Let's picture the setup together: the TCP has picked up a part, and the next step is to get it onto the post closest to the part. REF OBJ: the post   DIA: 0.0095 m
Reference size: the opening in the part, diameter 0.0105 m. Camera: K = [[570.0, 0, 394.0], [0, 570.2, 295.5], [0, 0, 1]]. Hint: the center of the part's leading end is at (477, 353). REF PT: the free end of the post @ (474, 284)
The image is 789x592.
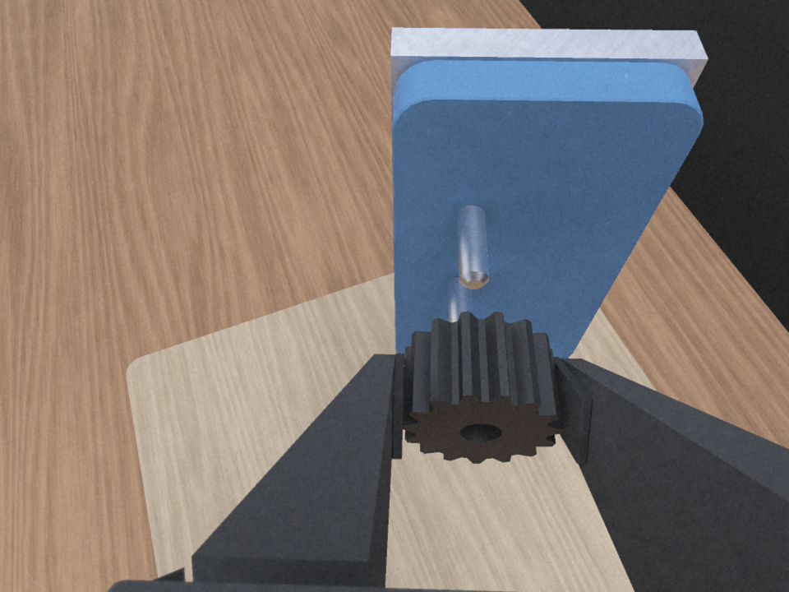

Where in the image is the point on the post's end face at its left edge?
(465, 285)
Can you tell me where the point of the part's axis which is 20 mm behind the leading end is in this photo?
(480, 420)
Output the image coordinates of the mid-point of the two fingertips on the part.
(475, 382)
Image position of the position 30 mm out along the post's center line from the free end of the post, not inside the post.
(479, 371)
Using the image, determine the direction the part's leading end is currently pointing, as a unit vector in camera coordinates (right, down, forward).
[0.05, -0.79, 0.61]
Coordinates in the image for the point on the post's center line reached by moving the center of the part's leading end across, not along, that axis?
(479, 367)
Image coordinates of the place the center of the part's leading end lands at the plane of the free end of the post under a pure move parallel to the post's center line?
(472, 268)
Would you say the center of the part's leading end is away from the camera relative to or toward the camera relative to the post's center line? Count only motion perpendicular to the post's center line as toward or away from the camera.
Toward
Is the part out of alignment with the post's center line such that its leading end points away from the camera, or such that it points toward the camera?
Away
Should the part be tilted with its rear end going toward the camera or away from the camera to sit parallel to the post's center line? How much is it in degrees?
Away, 6 degrees
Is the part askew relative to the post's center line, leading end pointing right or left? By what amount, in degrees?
Right, 1 degree
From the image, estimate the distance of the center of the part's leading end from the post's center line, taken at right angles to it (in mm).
8.9 mm
